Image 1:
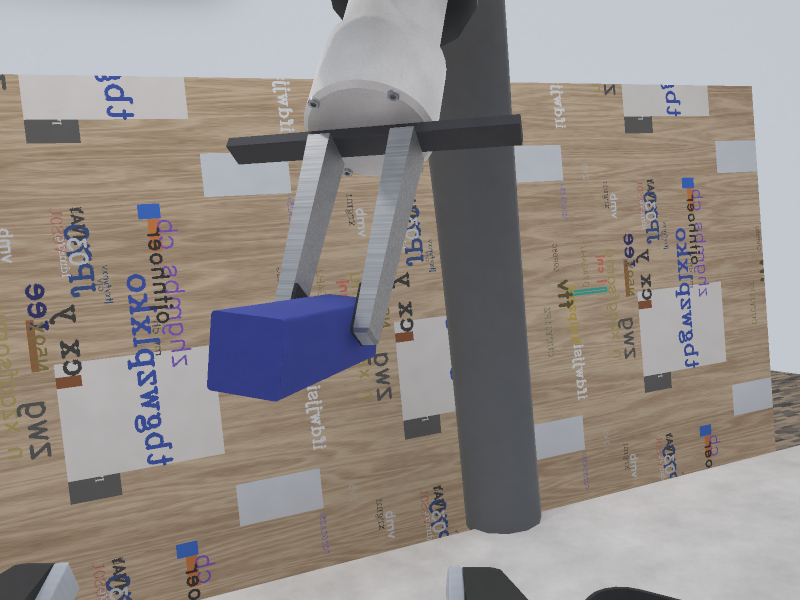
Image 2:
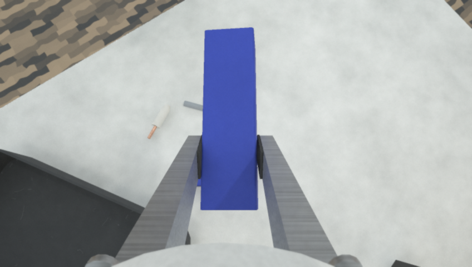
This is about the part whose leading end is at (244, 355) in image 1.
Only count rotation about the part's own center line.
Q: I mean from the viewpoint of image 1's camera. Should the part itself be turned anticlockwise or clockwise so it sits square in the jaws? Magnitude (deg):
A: Anticlockwise, 6.1°
